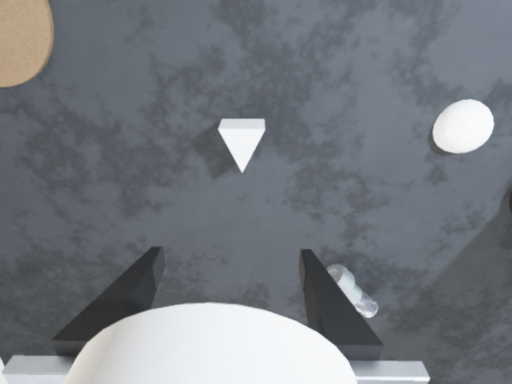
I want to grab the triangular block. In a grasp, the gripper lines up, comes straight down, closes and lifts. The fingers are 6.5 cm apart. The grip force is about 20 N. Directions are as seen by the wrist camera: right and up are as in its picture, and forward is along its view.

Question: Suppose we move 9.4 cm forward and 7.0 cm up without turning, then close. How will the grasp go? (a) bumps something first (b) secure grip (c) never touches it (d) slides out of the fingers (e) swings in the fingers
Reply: b

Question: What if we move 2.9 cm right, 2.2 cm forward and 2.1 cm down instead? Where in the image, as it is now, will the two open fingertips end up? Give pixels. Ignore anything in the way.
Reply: [228, 285] and [345, 287]

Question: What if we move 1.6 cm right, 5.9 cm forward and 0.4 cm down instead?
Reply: [214, 242] and [310, 244]
